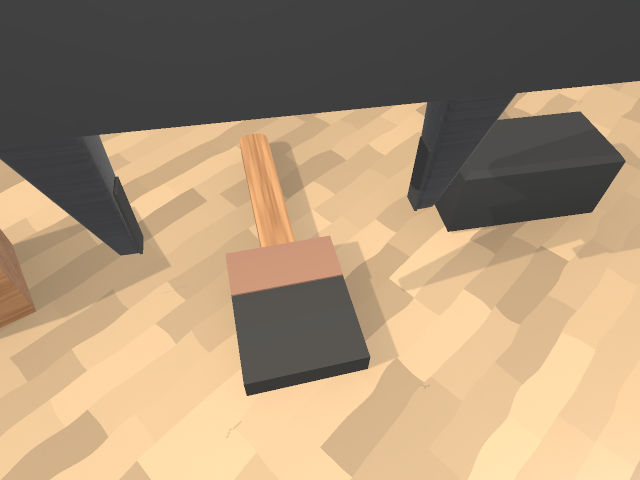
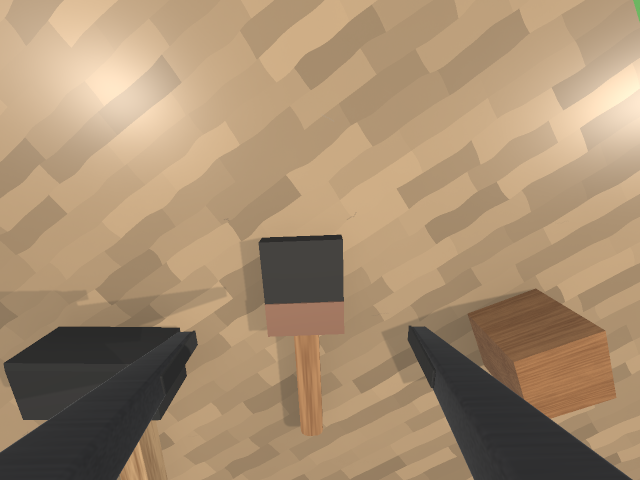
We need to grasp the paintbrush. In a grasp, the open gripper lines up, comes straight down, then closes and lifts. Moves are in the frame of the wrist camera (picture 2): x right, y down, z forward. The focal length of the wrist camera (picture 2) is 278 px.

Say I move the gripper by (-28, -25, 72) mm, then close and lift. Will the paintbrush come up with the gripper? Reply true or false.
false

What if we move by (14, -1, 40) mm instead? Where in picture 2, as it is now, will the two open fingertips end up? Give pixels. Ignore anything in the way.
(252, 311) and (410, 308)

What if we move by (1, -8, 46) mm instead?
(232, 297) and (384, 293)

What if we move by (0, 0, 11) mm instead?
(207, 329) and (400, 324)

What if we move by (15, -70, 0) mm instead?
(231, 173) and (442, 168)

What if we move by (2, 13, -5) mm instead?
(197, 372) and (418, 367)

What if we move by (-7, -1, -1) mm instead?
(180, 335) and (392, 330)

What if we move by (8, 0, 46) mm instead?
(245, 310) and (397, 306)
